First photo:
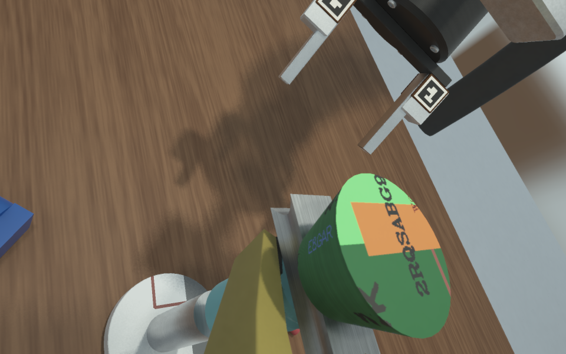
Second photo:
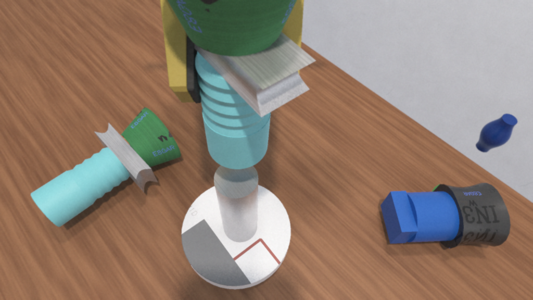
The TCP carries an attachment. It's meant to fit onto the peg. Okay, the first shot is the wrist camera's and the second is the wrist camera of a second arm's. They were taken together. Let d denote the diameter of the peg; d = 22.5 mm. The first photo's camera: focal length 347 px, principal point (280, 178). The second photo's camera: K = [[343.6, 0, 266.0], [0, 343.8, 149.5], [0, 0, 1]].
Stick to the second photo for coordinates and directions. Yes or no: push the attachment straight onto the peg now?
No. Move the attachment 2.1 mm left and 4.3 mm towards the camera. Then guide it straight on.
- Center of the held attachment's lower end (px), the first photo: (233, 311)
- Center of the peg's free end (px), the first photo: (214, 313)
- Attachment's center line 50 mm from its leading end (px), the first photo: (306, 282)
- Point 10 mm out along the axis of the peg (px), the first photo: (224, 309)
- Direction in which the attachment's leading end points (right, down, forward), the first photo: [-0.58, 0.45, 0.68]
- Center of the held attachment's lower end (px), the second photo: (237, 143)
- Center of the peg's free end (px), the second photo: (236, 178)
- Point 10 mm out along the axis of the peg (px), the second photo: (235, 168)
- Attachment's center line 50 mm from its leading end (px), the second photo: (235, 58)
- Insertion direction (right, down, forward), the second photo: [-0.03, 0.55, 0.83]
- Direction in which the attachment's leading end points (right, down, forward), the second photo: [-0.05, 0.55, 0.83]
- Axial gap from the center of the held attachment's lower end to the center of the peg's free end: 24.0 mm
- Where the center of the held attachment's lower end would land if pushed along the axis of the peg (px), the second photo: (239, 170)
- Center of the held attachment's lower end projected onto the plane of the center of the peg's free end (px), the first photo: (208, 320)

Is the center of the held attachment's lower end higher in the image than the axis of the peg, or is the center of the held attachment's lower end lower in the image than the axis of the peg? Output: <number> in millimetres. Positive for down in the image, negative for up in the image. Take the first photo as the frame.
2.0

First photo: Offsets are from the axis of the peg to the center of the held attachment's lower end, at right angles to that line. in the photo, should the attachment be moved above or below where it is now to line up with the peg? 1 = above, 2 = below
1
